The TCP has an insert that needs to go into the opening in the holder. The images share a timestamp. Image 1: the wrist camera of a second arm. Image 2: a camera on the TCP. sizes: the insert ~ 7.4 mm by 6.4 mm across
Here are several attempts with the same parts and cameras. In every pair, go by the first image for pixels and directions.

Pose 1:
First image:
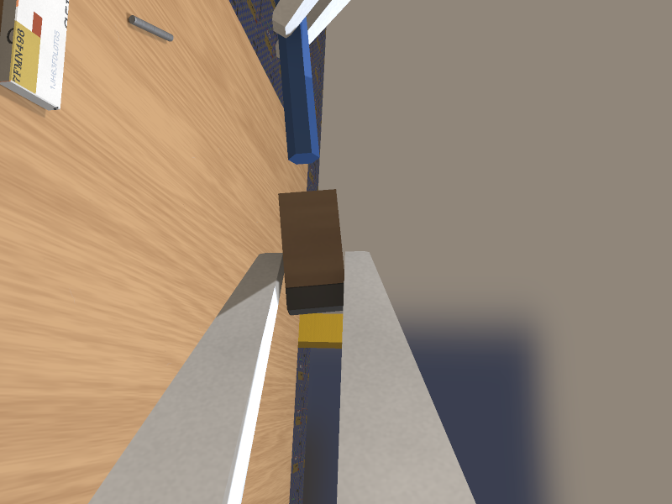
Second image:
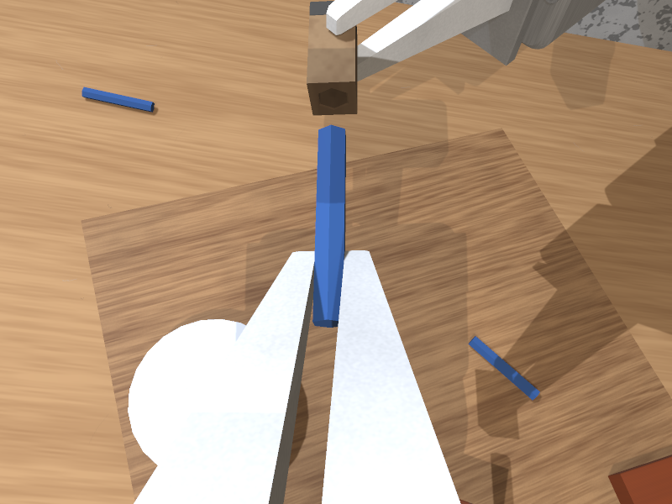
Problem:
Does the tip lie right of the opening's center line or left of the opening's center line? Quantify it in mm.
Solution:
0.0 mm

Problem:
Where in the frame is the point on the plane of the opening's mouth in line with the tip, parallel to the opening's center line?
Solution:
(307, 199)

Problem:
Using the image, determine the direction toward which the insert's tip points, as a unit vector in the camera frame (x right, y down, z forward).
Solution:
[0.10, 0.97, -0.21]

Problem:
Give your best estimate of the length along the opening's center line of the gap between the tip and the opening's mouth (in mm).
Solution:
9.9 mm

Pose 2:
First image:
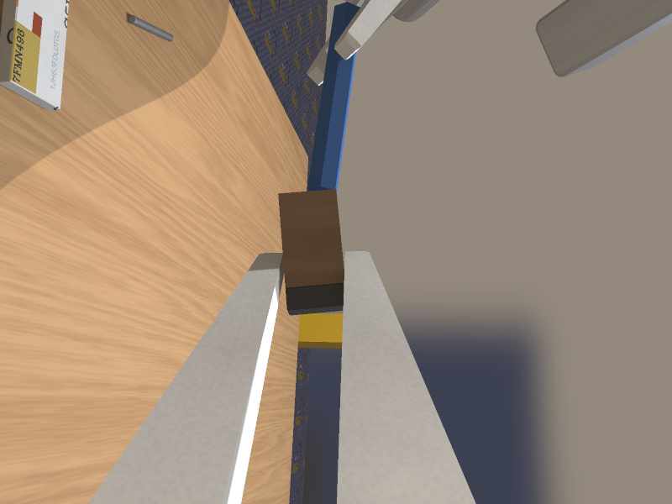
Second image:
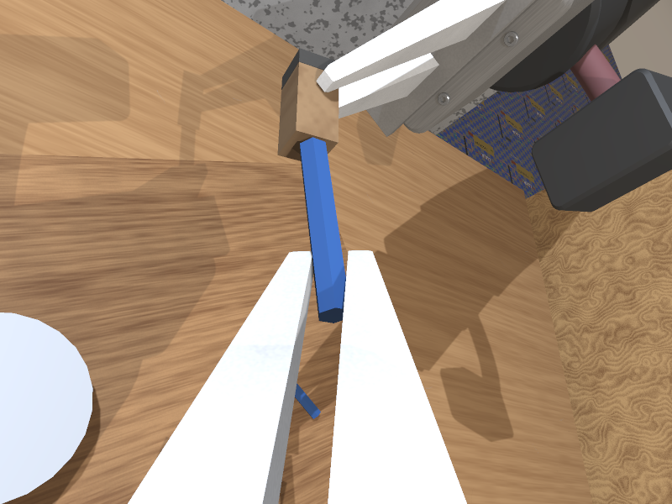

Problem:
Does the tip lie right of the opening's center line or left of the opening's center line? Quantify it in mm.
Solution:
right, 3.5 mm

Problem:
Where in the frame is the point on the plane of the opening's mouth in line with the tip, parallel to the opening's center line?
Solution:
(322, 198)

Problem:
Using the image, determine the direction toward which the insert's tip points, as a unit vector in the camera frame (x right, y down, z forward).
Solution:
[-0.13, 0.97, -0.18]

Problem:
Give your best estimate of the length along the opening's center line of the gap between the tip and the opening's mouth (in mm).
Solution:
1.6 mm

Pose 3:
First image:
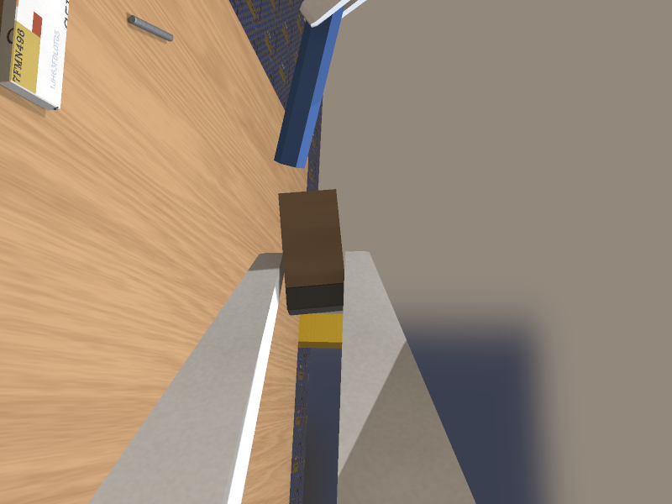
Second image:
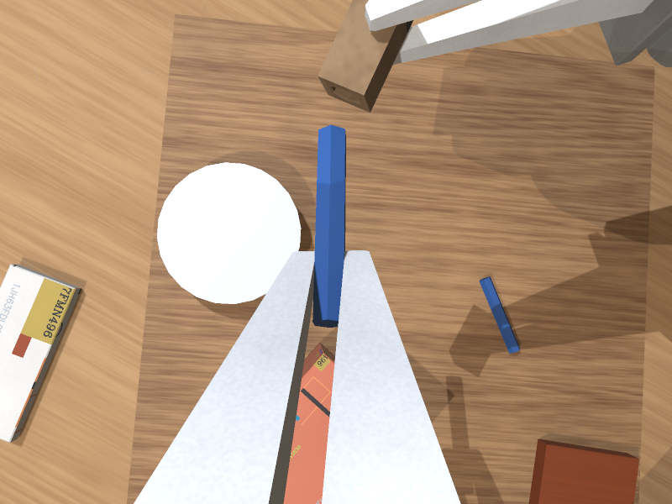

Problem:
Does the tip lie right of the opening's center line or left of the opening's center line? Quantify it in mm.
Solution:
left, 3.5 mm

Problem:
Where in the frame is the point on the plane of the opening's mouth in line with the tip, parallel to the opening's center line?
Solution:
(292, 200)

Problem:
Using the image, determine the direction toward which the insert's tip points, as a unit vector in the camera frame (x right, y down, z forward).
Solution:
[-0.25, 0.94, 0.24]

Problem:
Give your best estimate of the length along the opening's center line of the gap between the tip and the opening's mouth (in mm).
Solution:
8.7 mm

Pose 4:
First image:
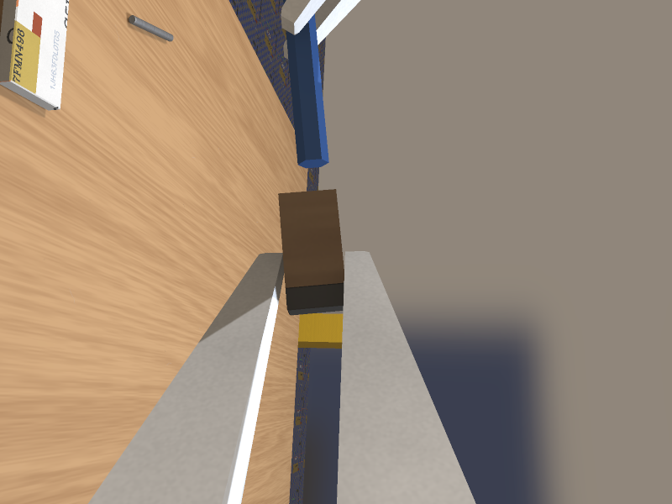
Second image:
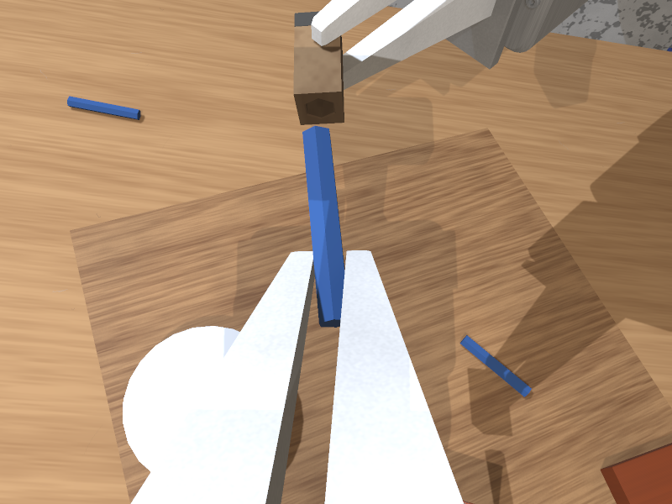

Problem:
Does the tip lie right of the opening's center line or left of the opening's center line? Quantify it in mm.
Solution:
right, 2.1 mm

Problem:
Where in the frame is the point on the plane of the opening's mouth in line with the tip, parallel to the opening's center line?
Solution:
(316, 199)

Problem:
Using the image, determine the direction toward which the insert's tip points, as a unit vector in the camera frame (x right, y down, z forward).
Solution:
[0.09, 0.99, -0.13]

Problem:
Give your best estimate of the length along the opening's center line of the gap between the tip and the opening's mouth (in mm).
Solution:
8.8 mm
